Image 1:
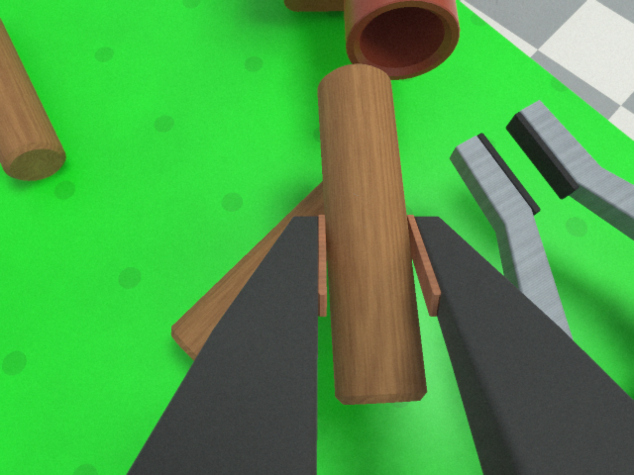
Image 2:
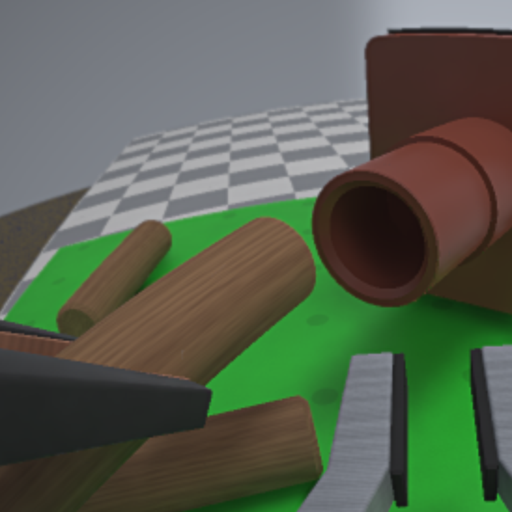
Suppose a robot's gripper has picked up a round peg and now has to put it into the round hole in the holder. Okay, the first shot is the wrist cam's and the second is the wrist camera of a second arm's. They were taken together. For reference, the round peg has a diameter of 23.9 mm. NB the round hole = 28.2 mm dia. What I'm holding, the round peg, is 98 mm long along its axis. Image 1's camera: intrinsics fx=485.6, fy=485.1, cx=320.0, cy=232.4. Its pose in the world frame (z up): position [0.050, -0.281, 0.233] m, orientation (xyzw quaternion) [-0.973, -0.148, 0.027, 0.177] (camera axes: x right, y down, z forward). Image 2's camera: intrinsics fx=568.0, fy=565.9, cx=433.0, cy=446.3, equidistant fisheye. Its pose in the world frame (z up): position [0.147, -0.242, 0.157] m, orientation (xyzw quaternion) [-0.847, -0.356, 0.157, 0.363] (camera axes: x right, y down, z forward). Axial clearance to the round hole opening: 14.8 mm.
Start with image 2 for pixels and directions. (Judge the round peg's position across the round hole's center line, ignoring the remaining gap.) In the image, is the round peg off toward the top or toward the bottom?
Top

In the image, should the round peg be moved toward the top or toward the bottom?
Bottom

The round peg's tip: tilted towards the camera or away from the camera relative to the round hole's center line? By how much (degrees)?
away, 0.5°

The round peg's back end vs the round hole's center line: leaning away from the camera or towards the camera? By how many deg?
towards, 0.5°

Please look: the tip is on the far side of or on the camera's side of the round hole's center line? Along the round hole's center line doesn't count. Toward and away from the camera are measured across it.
far side

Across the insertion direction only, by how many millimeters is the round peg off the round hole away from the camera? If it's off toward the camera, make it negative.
+14.4 mm

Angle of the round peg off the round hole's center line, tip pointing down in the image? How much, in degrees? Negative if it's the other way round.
-2.4

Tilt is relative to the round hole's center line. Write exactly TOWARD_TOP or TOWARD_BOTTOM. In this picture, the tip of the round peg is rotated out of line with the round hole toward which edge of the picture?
TOWARD_TOP
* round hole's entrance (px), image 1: (402, 44)
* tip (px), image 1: (353, 83)
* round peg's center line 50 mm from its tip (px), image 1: (366, 228)
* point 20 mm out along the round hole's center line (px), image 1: (407, 94)
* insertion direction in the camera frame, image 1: [-0.02, -0.94, 0.35]
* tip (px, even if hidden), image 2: (281, 257)
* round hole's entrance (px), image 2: (370, 241)
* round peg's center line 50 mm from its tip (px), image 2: (129, 374)
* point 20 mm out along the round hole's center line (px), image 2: (322, 273)
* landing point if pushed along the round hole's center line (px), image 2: (317, 236)
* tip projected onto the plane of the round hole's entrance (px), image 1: (351, 47)
